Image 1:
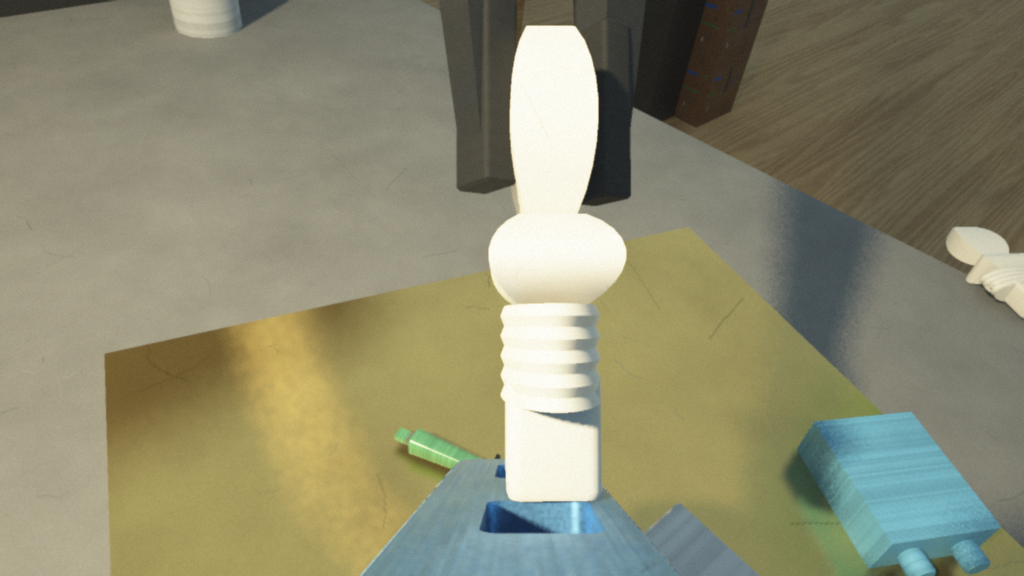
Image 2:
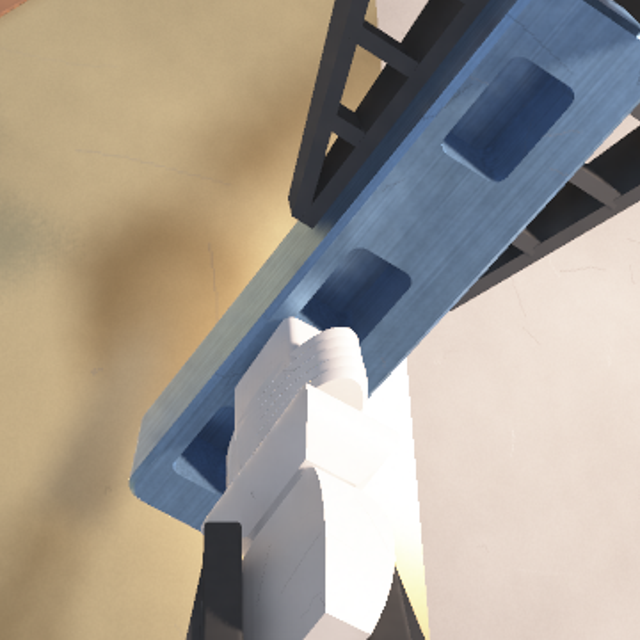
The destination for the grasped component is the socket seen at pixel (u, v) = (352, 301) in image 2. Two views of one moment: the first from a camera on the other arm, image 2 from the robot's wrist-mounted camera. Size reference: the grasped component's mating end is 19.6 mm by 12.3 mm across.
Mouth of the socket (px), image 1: [539, 514]
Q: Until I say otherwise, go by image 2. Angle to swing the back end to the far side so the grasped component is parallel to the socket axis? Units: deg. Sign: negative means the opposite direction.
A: 5
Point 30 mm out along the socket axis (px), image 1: [537, 256]
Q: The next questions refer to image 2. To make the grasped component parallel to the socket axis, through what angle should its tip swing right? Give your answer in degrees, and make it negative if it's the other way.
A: 4
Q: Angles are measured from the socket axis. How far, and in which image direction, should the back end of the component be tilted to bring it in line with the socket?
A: 4° to the left
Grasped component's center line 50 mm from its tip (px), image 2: [308, 583]
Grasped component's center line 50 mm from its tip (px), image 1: [547, 131]
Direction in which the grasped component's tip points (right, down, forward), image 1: [0.00, 1.00, -0.05]
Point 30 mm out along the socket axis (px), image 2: [364, 419]
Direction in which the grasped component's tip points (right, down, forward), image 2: [0.00, -0.32, 0.95]
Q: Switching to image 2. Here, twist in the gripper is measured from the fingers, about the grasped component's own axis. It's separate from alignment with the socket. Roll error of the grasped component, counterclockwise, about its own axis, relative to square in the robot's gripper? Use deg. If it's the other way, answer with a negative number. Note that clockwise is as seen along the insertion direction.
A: -31
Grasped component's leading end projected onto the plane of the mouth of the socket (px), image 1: [549, 491]
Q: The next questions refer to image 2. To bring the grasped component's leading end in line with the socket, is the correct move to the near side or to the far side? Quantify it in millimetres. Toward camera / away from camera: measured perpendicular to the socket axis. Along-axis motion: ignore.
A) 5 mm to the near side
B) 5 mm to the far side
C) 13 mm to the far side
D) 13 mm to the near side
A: D
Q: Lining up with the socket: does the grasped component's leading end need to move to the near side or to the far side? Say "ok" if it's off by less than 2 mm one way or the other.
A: Near side
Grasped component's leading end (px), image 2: [287, 366]
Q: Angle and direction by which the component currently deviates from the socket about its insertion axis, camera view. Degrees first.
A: 2° counterclockwise
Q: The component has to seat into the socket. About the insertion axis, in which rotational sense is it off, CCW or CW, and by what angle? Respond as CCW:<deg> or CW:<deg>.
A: CCW:2
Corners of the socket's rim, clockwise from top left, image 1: [487, 500], [587, 500], [607, 533], [478, 533]
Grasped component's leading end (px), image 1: [549, 483]
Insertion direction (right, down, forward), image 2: [0.06, -0.40, 0.92]
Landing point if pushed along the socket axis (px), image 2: [287, 362]
